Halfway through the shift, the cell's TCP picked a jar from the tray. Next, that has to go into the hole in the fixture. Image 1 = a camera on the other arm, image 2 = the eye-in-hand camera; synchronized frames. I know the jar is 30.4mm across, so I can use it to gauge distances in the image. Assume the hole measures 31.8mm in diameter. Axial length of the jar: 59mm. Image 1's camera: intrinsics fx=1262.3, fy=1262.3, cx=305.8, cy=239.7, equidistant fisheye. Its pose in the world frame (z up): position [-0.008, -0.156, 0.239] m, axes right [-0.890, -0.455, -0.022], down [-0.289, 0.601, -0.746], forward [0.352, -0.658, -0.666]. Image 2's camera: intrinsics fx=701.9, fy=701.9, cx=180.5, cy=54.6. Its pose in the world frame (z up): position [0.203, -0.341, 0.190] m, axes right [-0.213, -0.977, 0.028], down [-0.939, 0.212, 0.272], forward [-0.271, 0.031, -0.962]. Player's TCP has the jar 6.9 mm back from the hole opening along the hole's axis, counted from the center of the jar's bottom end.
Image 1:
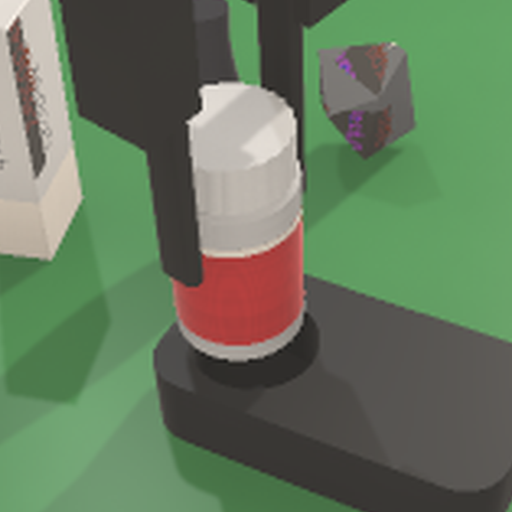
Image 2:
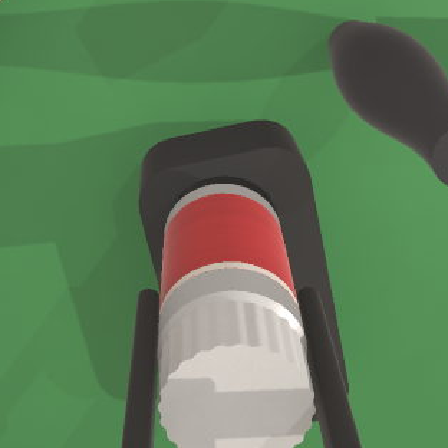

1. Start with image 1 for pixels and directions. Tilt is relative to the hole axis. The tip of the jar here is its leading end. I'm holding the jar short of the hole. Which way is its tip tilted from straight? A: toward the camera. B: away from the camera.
B
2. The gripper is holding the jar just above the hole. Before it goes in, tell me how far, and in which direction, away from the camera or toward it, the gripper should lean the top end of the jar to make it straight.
3 degrees, away from the camera
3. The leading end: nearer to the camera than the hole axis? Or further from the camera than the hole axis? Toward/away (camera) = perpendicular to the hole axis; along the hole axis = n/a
further
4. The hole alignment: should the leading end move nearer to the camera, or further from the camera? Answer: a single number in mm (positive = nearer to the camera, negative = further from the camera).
1.7
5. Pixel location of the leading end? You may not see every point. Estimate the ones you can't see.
(240, 316)
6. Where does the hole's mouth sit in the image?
(254, 340)
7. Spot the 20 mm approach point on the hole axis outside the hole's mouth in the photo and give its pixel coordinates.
(250, 280)
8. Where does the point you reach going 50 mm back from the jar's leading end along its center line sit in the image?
(228, 159)
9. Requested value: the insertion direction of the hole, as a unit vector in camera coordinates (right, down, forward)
[0.02, 0.75, 0.67]
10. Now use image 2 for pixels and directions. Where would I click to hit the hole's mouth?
(222, 229)
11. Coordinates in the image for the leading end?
(222, 231)
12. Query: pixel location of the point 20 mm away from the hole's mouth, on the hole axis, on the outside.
(229, 270)
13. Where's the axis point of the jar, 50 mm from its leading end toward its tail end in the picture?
(233, 371)
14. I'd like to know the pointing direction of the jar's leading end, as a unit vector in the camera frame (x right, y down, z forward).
[0.01, -0.31, 0.95]
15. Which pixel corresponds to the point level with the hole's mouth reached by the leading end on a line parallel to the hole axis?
(220, 218)
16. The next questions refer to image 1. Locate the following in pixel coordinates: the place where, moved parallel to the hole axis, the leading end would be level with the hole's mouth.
(242, 336)
